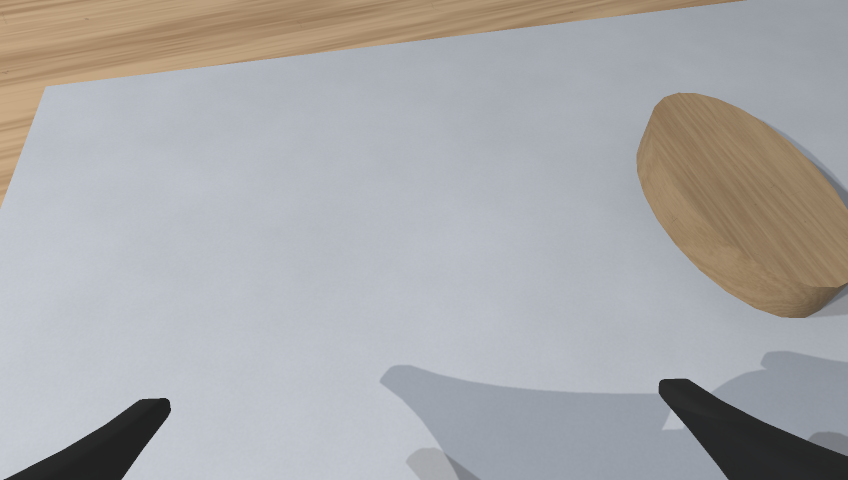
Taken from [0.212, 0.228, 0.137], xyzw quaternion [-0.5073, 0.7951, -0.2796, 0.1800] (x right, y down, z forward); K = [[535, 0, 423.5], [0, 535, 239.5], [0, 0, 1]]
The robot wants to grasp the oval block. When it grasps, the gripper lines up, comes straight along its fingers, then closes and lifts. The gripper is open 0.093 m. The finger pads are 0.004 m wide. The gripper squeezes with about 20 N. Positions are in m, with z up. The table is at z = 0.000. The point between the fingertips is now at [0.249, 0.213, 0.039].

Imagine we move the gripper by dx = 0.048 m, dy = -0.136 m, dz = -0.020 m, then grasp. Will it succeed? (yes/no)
no
